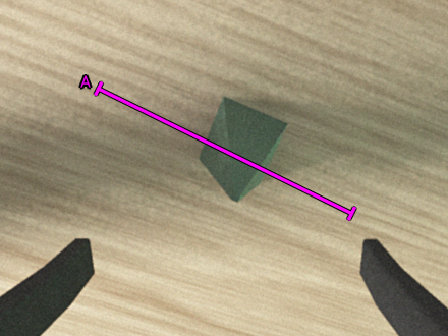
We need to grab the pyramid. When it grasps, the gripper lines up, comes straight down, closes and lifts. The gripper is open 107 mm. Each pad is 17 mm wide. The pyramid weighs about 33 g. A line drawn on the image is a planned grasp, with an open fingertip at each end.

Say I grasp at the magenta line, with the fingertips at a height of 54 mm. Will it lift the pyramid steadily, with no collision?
Yes
